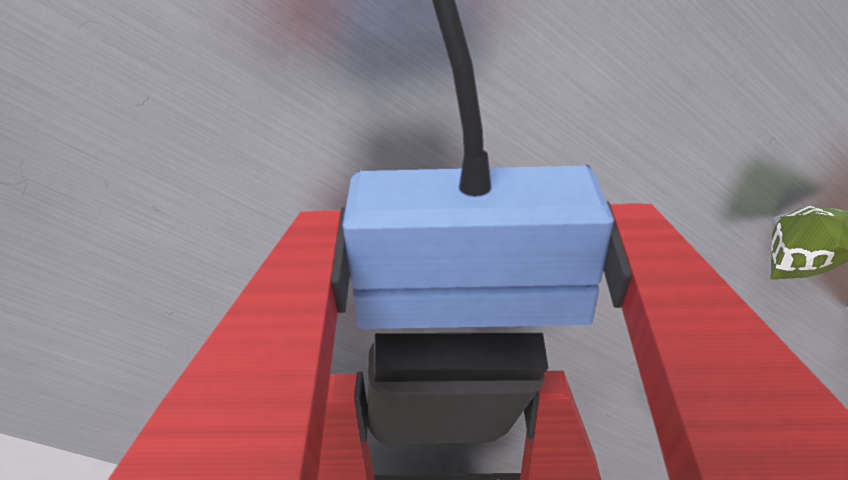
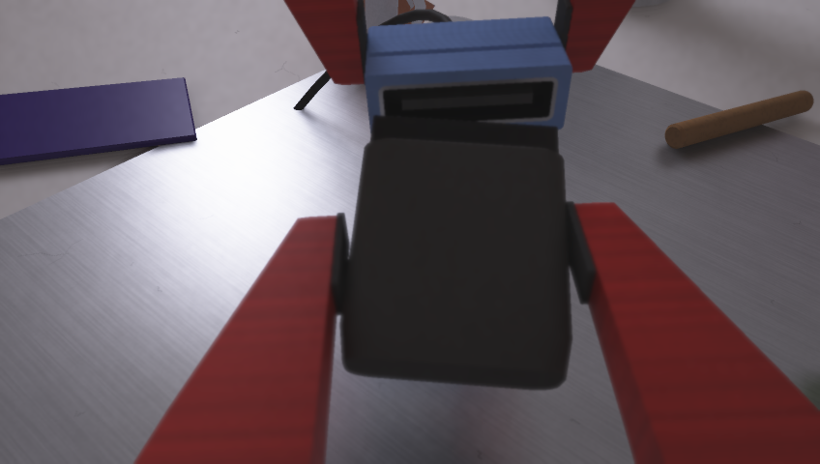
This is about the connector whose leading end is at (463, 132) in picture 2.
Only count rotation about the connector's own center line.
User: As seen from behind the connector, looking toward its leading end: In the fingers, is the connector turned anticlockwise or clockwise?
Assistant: Clockwise
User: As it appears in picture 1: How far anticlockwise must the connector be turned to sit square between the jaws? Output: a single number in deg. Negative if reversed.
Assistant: -2
